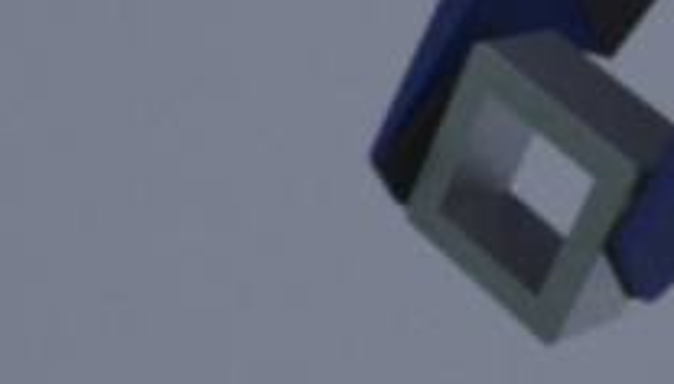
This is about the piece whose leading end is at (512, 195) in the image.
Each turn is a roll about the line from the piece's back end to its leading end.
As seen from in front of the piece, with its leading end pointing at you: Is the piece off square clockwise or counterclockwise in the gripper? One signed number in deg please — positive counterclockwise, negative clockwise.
-20
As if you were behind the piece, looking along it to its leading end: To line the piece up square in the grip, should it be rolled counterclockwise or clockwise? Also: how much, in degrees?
Clockwise, 20°
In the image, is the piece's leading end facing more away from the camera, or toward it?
Toward
